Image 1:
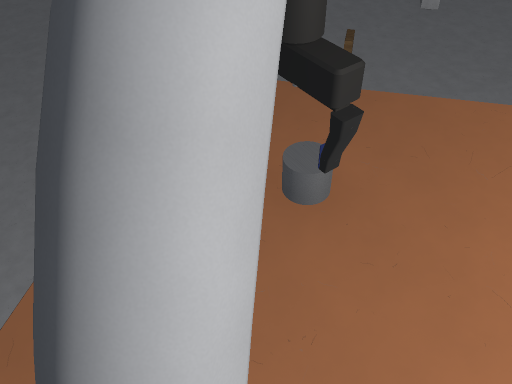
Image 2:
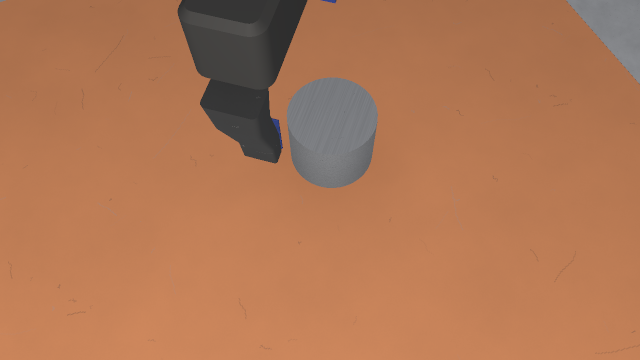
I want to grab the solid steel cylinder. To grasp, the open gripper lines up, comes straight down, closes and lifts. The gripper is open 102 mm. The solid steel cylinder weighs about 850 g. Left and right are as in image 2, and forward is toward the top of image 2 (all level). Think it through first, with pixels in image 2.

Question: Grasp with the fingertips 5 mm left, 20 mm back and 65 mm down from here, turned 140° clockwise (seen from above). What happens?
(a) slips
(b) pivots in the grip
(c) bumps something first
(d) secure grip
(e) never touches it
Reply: Open fingertips: [264, 95] and [323, 222]
Their height above the table: 14 mm
Way in: clear.
The fingers overlap it by 32 mm from their tips.
They meet a corner or a slope.
That's too steep for friction to hold.
Answer: a
